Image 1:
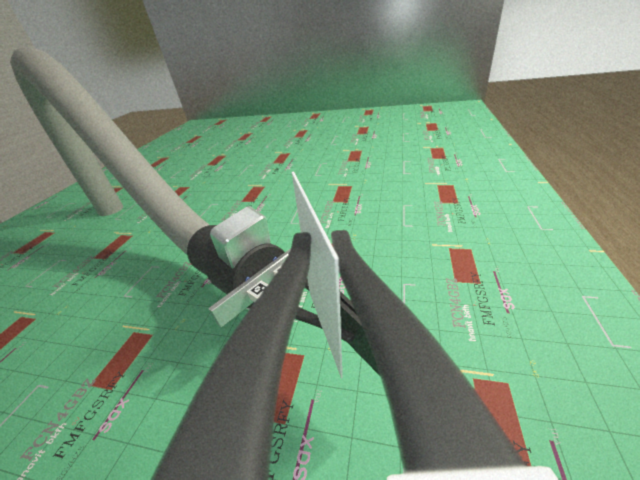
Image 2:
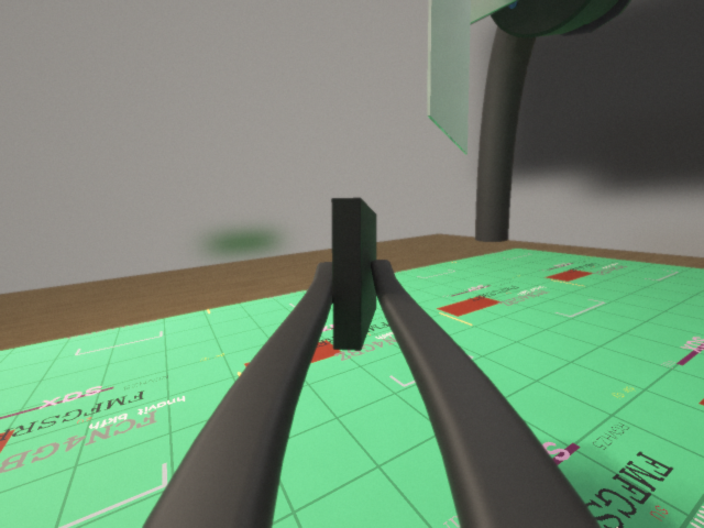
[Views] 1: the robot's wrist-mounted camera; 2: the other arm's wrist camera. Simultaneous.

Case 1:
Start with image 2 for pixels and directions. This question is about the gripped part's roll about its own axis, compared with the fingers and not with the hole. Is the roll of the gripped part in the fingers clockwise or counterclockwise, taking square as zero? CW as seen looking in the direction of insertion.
Counterclockwise
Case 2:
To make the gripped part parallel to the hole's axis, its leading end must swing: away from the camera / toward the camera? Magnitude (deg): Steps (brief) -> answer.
Leading end at (451, 139)
30 mm back along its center line: (452, 51)
If it were straight, that would be at (452, 52)
The difference has a component of 0.8 px toward the camera
At about 1.64 px/mm, that's 0.8 / 1.64 = 0.5 mm
Its back end leans asin(0.5 / 30) = 1° that way, so its leading end points away from the camera
Final answer: Toward, 1°
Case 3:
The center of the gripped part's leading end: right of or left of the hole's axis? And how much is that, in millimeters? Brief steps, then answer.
Leading end at (451, 139), hole at (359, 208)
Gap along the axis ≈ 24.5 mm
Pushed straight in, it lands at (450, 207)
Its miss has a component of 90.6 px right
Scale that way ≈ 2.75 px/mm
Offset = 90.6 / 2.75 = 32.9 mm
Final answer: Right, 32.9 mm
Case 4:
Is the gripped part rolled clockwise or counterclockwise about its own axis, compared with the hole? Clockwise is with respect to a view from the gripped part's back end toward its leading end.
Clockwise
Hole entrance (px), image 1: (359, 316)
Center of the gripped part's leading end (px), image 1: (324, 331)
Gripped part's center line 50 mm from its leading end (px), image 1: (317, 272)
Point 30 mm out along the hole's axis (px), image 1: (361, 288)
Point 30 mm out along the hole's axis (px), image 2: (359, 124)
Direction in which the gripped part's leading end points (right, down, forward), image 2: [0.01, 1.00, 0.09]
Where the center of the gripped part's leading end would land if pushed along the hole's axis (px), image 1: (326, 351)
